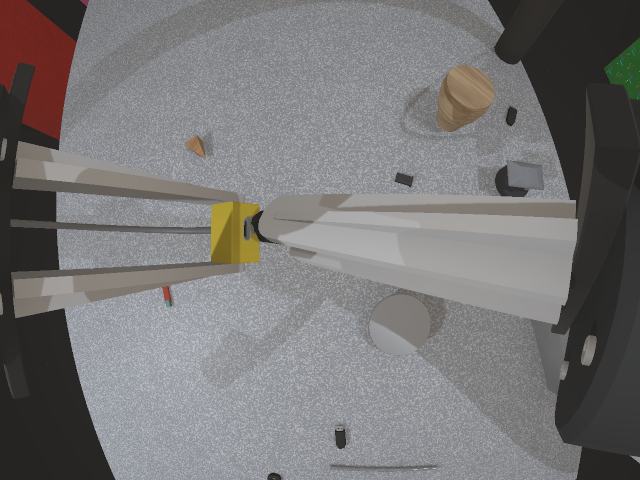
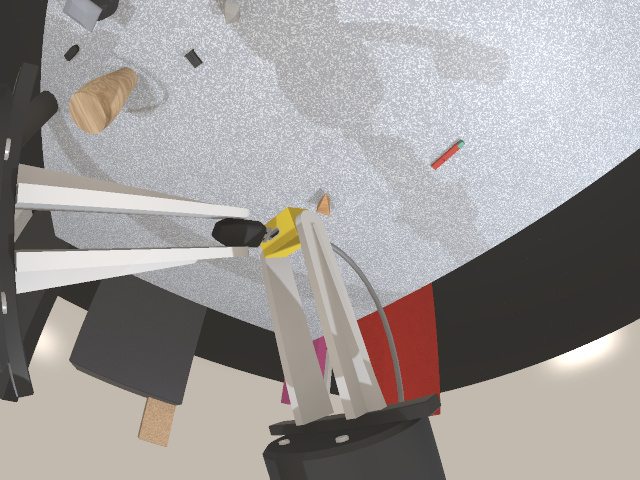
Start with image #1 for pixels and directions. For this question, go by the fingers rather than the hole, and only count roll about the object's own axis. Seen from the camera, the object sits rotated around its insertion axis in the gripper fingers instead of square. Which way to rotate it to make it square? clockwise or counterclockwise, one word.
counterclockwise
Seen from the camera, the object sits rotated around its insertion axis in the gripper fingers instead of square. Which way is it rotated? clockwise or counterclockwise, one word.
clockwise
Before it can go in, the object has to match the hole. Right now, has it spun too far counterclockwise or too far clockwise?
counterclockwise
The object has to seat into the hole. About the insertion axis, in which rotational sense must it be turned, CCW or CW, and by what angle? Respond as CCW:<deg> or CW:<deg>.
CW:32
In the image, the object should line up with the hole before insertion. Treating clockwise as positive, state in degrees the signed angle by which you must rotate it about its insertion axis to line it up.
+32°
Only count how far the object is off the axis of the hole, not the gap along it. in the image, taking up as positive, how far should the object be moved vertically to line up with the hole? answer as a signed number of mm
-1.7 mm
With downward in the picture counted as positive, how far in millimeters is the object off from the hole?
-1.7 mm
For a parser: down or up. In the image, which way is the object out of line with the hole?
up
